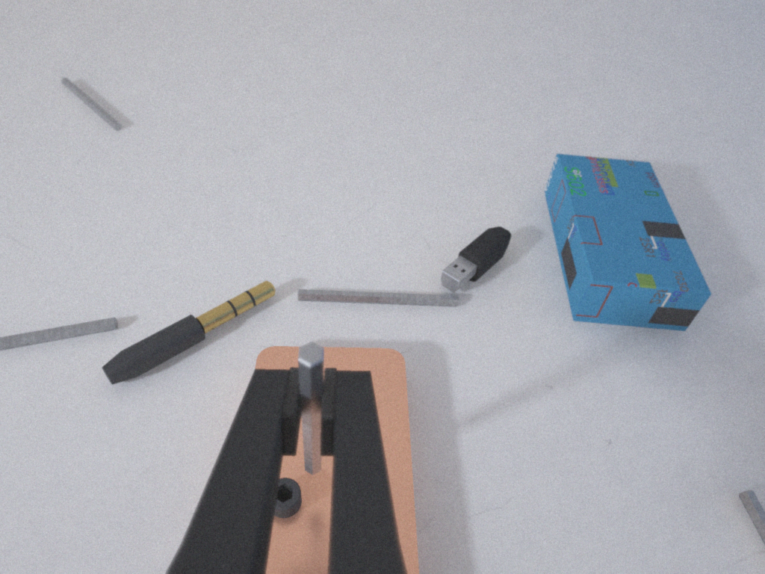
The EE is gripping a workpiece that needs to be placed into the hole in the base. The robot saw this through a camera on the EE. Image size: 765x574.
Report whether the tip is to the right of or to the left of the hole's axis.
Right
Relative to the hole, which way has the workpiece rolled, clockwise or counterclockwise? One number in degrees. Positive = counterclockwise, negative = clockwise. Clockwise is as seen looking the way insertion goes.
0.0
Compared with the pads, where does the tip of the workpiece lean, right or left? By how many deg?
Left, 1.4°
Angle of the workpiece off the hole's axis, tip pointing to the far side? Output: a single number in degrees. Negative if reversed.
9.8
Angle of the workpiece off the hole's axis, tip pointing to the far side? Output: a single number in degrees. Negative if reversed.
9.8
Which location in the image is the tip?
(313, 466)
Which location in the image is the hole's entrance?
(283, 493)
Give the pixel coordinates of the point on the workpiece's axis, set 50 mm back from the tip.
(311, 378)
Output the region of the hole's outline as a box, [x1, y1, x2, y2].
[274, 484, 292, 502]
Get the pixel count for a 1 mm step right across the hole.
4.0
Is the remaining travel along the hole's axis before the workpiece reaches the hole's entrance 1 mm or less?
No
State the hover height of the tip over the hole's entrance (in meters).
0.011 m
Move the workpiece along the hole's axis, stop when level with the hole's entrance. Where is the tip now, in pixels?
(314, 486)
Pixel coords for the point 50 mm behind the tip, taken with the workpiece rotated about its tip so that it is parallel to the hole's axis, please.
(307, 336)
